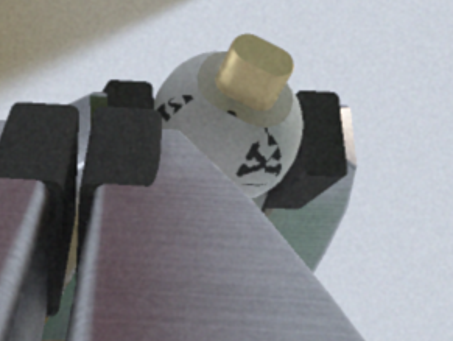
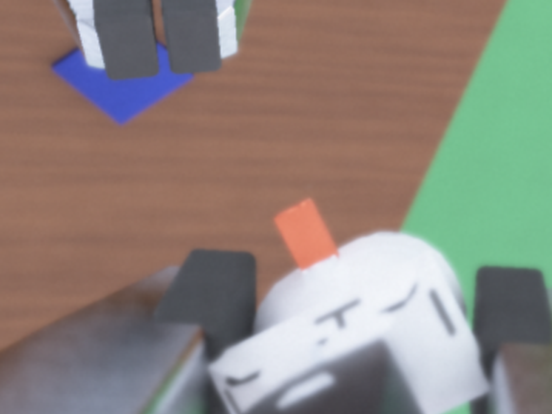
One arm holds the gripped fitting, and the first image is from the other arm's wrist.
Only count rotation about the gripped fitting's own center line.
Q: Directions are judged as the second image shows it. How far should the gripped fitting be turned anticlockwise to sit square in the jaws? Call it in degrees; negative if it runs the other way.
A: -29.7

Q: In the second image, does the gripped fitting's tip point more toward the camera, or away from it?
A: Away

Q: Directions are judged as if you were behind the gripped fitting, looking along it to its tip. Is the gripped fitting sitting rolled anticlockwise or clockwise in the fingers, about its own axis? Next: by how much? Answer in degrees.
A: 29.7° anticlockwise

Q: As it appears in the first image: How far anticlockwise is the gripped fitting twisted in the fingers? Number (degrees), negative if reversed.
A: -29.7
